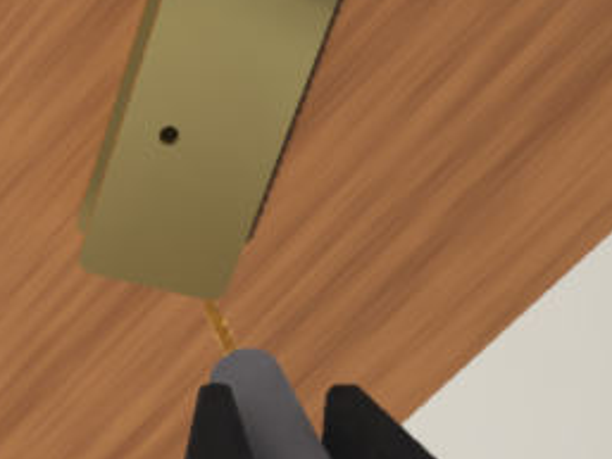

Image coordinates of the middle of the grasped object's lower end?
(206, 298)
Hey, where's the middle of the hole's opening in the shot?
(169, 135)
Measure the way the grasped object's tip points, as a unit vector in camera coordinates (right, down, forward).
[-0.11, -0.26, 0.96]
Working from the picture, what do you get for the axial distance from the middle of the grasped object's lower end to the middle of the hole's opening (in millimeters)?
81.1 mm
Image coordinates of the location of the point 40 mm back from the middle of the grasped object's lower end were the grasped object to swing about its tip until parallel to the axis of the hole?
(245, 457)
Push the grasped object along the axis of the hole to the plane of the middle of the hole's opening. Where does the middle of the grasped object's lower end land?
(160, 112)
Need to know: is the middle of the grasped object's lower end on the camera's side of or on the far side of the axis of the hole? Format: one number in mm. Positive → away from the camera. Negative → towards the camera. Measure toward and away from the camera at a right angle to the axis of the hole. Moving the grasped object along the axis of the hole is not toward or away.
-6.5
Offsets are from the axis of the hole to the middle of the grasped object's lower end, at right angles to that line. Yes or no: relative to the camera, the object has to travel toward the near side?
No
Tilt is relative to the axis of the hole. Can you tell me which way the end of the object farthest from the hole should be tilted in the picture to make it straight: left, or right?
Left
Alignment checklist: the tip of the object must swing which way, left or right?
right
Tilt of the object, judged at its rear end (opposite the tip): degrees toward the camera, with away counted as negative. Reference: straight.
5°
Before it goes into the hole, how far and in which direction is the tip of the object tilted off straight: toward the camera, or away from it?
5° away from the camera
